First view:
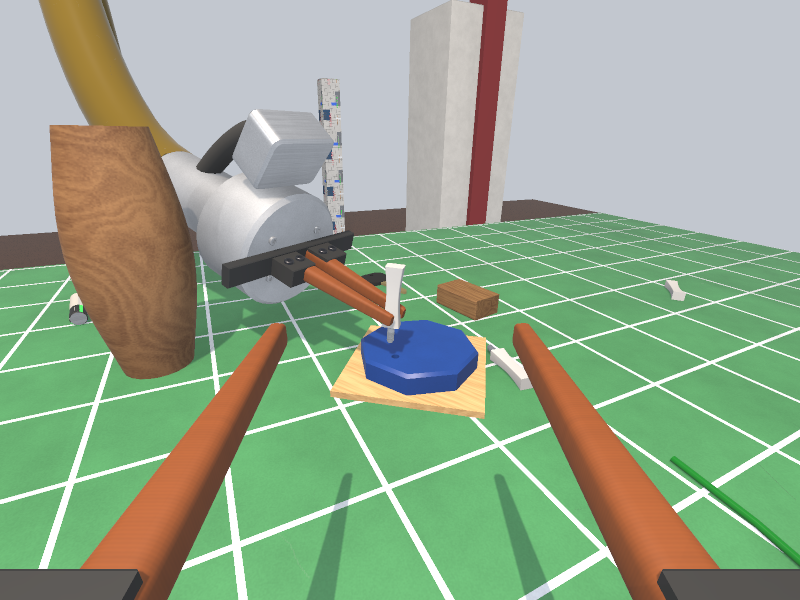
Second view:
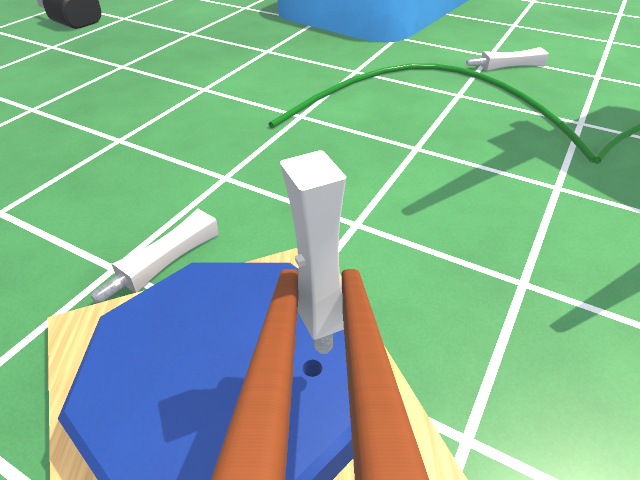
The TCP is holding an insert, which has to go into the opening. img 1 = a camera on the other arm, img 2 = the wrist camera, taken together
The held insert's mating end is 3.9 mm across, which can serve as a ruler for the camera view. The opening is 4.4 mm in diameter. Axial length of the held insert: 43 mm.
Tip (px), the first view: (390, 342)
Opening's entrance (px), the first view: (395, 356)
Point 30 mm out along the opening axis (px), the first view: (396, 306)
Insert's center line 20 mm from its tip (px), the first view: (392, 308)
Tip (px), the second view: (323, 349)
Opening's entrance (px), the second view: (312, 368)
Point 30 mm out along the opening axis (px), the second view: (310, 273)
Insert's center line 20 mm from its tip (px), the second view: (319, 279)
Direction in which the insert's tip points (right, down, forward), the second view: [0.05, 0.77, 0.64]
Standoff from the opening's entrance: 10 mm
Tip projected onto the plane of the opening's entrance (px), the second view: (323, 375)
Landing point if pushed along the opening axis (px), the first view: (389, 357)
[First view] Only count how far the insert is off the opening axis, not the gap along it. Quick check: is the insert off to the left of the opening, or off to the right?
It's off to the left.
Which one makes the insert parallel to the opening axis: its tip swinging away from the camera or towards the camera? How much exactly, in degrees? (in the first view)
1° away
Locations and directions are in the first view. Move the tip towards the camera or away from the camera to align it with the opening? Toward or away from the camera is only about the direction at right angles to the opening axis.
Away
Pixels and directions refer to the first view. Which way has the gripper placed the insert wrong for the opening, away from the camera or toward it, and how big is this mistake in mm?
Toward the camera, 1 mm.
